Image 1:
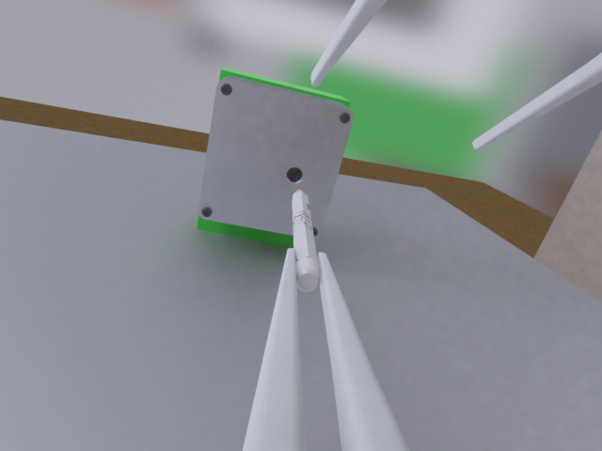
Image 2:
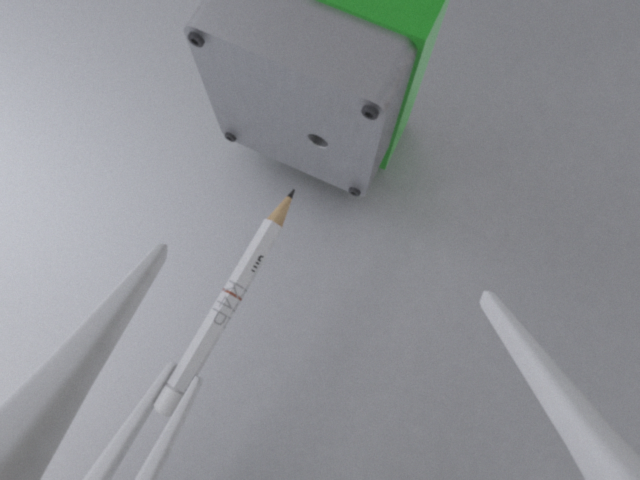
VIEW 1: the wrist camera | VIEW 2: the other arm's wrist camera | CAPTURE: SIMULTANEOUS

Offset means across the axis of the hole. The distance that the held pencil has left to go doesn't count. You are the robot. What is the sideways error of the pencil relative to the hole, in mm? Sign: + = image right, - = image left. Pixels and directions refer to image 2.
+1 mm
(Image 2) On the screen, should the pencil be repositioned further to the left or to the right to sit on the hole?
It should be repositioned further to the left.
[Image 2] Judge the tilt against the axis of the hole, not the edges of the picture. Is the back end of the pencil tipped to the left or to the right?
left
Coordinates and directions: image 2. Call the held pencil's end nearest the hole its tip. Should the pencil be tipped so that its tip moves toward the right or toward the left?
Its tip should move toward the left.
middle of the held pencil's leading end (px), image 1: (298, 188)
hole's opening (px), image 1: (294, 175)
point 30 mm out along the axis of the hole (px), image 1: (298, 191)
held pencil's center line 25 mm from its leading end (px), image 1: (300, 203)
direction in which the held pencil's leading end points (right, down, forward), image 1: [-0.03, -0.40, 0.92]
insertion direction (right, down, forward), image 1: [-0.08, -0.41, 0.91]
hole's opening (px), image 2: (317, 141)
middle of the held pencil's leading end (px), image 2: (294, 189)
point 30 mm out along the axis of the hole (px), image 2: (286, 201)
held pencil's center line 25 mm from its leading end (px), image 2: (263, 241)
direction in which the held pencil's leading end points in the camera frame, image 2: [0.47, -0.85, 0.26]
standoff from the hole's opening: 2.4 cm
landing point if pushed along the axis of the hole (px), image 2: (319, 142)
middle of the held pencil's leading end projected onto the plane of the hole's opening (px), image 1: (295, 175)
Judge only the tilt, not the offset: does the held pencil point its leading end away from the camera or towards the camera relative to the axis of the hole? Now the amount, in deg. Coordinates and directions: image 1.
1° away
